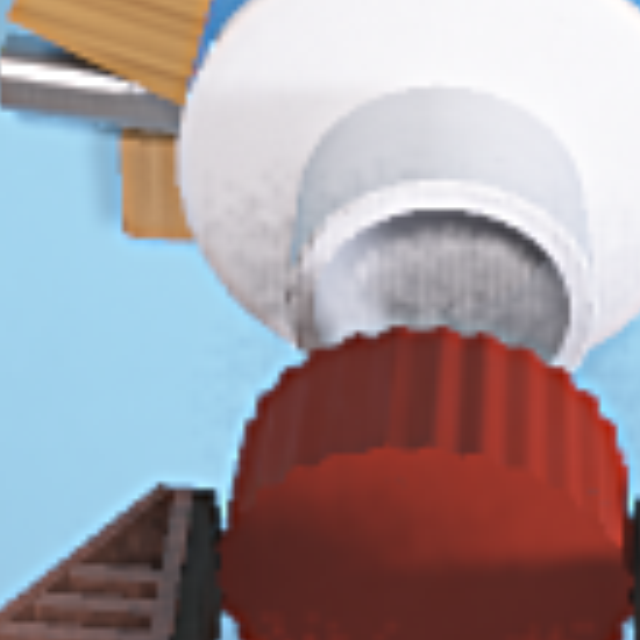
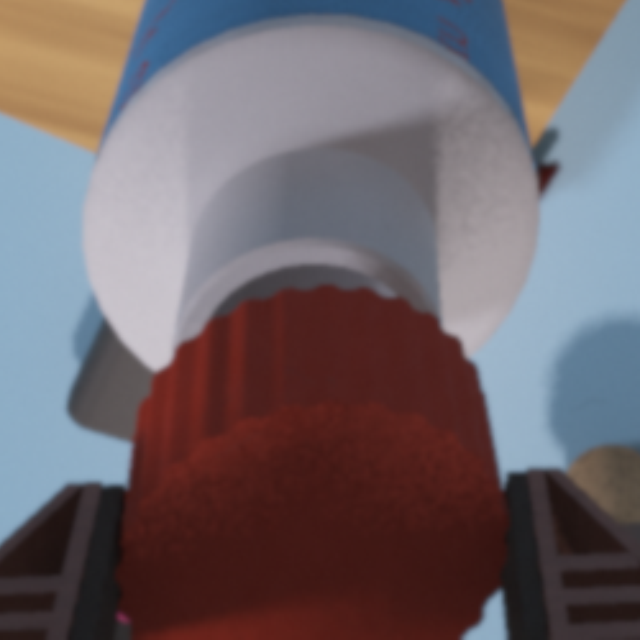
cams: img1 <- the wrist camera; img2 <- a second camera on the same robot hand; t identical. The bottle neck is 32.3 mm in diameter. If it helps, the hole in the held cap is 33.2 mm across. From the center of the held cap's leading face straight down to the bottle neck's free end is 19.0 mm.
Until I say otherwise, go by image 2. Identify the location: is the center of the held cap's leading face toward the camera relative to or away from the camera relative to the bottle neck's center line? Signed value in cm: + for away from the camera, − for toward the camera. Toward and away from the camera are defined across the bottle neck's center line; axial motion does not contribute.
-0.58

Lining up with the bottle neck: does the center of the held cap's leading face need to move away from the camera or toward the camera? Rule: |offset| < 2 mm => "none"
Away

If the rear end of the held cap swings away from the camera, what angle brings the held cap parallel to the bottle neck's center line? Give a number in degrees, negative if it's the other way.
0

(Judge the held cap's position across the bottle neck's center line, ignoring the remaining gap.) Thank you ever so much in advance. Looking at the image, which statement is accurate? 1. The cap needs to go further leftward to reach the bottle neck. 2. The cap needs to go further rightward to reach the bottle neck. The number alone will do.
1
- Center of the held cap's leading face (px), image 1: (433, 475)
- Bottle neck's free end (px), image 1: (442, 313)
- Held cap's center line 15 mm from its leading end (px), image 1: (425, 583)
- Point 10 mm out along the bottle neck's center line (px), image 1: (443, 373)
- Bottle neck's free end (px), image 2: (308, 359)
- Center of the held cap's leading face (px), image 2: (313, 434)
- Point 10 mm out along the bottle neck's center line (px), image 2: (305, 419)
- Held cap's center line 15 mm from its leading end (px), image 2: (317, 547)
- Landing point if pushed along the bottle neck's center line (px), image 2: (319, 317)
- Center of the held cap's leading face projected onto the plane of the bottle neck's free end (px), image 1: (432, 356)

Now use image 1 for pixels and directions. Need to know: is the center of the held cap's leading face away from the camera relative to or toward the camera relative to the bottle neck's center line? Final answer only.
Away
